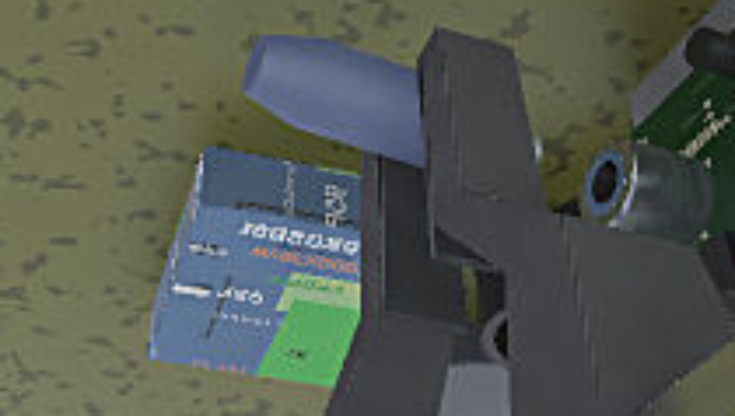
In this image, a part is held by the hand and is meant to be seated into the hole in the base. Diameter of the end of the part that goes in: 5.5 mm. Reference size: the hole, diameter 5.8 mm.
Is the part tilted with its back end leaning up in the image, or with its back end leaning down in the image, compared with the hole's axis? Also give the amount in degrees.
up, 2°

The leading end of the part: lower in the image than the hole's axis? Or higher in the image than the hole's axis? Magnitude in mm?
higher, 0.6 mm

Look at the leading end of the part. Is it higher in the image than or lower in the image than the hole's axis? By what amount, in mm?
higher, 0.6 mm

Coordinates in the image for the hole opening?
[605, 182]

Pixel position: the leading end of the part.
[534, 157]

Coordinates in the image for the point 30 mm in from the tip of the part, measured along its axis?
[320, 85]

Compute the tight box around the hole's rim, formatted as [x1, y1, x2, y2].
[592, 161, 618, 204]

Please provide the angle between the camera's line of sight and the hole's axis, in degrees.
59°

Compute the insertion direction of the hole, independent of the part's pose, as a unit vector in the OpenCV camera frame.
[0.93, 0.27, 0.26]

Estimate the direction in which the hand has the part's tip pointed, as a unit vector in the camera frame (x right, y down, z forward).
[0.91, 0.30, 0.28]

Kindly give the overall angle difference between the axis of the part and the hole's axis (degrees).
2°
